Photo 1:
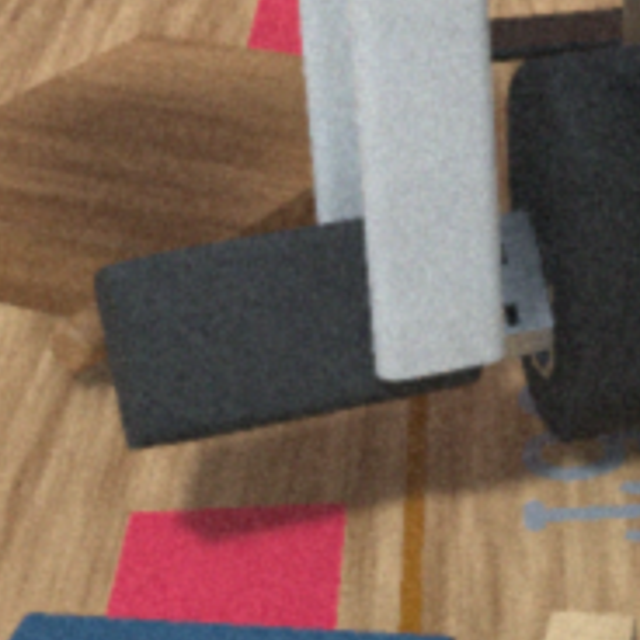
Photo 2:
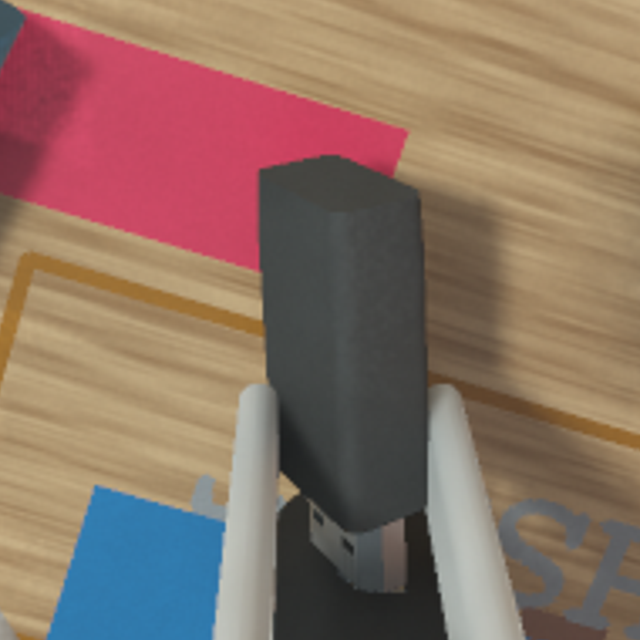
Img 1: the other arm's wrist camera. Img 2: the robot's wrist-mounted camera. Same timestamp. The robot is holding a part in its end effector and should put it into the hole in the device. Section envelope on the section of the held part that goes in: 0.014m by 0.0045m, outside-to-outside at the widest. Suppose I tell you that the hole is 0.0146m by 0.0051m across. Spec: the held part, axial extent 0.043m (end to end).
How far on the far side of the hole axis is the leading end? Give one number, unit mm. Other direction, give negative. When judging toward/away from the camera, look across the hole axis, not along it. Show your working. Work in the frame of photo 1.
Photo 1: leading end at (538, 279), hole at (540, 303)
Photo 2: leading end at (352, 559), hole at (368, 546)
Let g be the gap along the axis, d the offset away from photo 1's camera, and s the offset downward in photo 1
s ≈ -2.4 mm
In photo 1 it looks -0.2 mm out along the axis: 0.96 g + 0.29 d = -0.2
In photo 2 it looks -1.7 mm across the axis (right is positive): 0.87 d - 0.49 s = -1.7
Solving: g = 0.8 mm, d = -3.3 mm
=> -3.3

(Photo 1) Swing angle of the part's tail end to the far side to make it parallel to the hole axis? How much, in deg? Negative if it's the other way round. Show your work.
Leading end at (538, 279)
30 mm back along its center line: (246, 335)
If it were straight, that would be at (243, 333)
The difference has a component of 2.8 px to the near side
At about 1.74 px/mm, that's 2.8 / 1.74 = 1.6 mm
Its tail end leans asin(1.6 / 30) = 3° that way, so its leading end points to the far side
=> 3

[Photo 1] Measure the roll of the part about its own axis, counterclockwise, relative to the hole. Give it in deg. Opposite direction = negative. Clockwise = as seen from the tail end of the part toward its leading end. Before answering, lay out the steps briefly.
Across its leading end, its midline runs from (523, 210) to (552, 348)
Matched to the hole, that would run from (536, 214) to (539, 342)
So it's rolled about 29° counterclockwise
=> 29

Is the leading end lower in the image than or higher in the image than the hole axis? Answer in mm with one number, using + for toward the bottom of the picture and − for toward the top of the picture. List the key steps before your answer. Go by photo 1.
Leading end at (538, 279), hole at (540, 303)
Gap along the axis ≈ 0.8 mm
Pushed straight in, it lands at (545, 278)
Its miss has a component of 24.0 px toward the top of the picture
Scale that way ≈ 9.99 px/mm
Offset = 24.0 / 9.99 = 2.4 mm
=> -2.4
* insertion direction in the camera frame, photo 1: [0.94, -0.18, 0.28]
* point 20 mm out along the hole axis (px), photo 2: (370, 379)
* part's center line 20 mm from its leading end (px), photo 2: (344, 389)
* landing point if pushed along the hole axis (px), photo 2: (352, 565)
